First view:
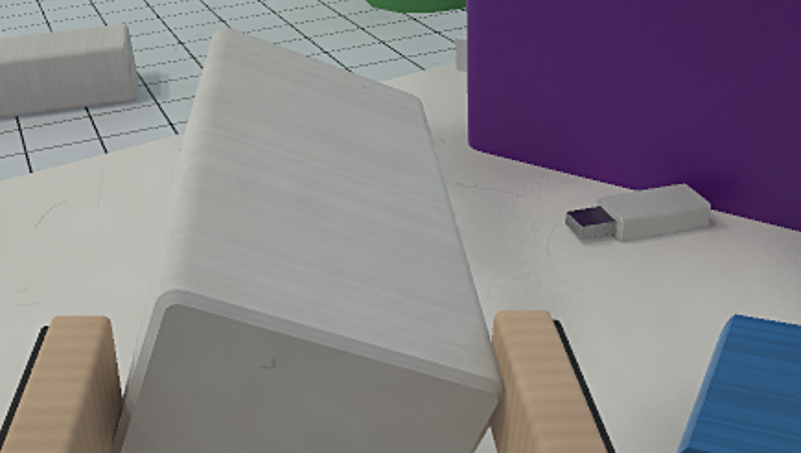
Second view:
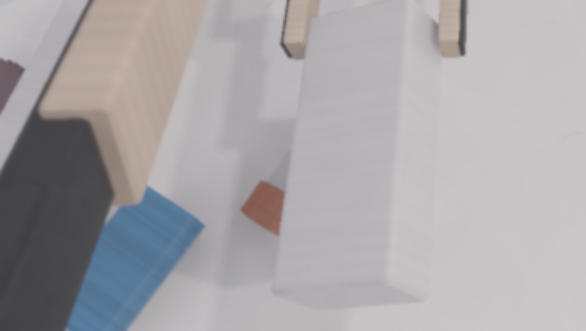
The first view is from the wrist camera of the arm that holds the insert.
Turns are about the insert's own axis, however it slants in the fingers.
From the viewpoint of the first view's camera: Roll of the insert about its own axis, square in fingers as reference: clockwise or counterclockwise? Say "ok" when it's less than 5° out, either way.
clockwise
